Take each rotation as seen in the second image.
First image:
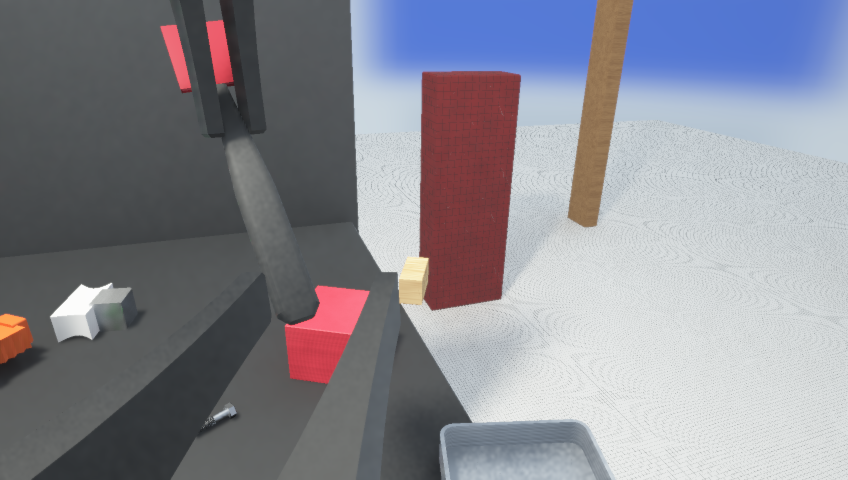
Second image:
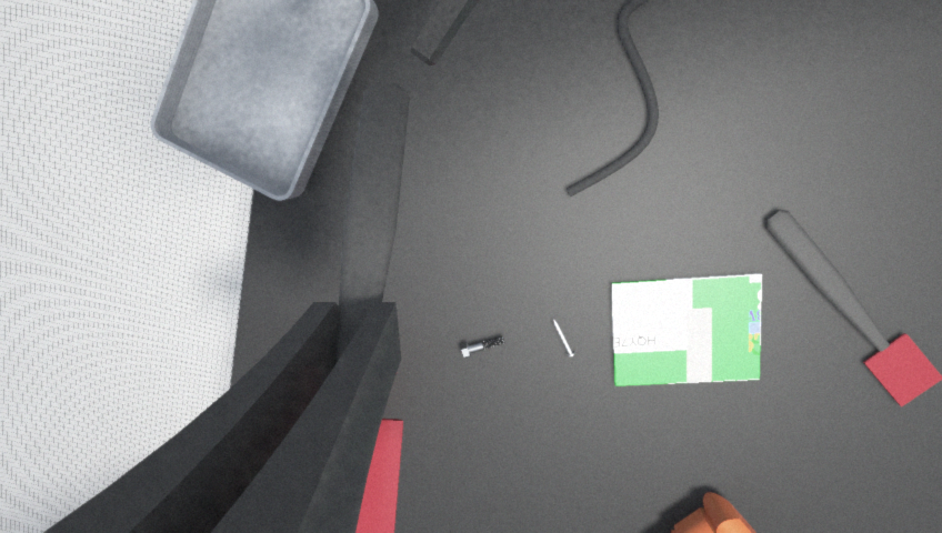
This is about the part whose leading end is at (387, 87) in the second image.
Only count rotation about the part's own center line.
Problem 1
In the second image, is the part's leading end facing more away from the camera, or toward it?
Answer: Away
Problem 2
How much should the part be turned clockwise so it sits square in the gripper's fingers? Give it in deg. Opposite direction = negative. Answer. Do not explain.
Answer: -8
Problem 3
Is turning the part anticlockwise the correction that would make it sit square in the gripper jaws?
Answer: Yes
